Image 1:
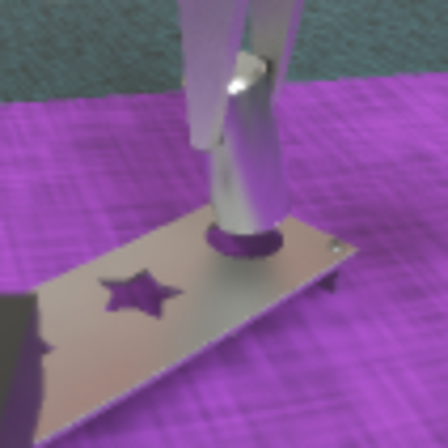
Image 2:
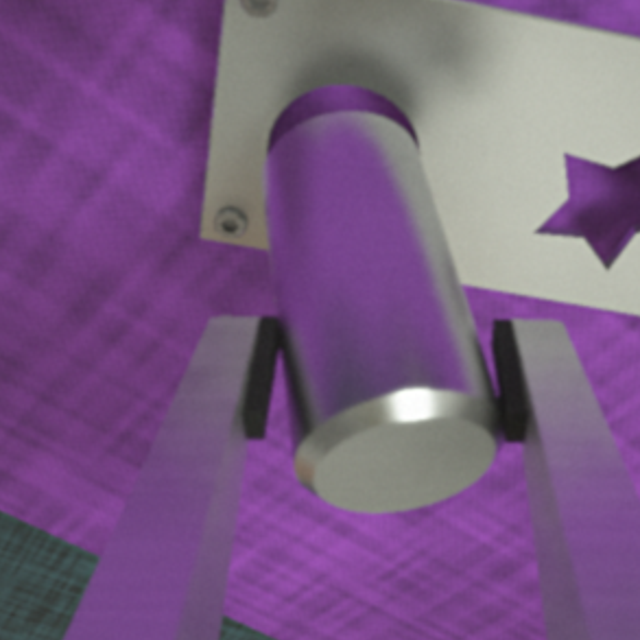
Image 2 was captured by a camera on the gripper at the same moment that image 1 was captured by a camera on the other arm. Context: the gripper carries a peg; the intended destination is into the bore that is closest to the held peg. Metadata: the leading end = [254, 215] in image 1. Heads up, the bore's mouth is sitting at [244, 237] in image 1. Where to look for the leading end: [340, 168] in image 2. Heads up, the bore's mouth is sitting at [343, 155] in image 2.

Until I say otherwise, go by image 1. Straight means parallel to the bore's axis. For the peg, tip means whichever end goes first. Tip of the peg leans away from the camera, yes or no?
Yes

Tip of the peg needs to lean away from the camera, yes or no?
No

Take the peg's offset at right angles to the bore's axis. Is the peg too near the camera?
Yes

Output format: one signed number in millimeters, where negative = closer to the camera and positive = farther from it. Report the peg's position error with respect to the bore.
-1.2

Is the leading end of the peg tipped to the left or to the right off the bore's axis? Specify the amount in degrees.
15° right
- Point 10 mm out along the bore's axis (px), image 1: [247, 210]
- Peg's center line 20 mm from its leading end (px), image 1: [243, 163]
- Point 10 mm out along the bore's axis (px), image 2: [340, 186]
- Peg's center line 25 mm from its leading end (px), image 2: [365, 285]
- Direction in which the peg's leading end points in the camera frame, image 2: [-0.17, -0.71, 0.69]
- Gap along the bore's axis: 9.1 mm
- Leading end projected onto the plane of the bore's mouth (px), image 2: [342, 141]
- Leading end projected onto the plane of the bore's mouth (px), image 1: [251, 240]

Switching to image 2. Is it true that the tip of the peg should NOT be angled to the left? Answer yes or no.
yes

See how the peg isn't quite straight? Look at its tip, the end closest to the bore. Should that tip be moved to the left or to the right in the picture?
Right
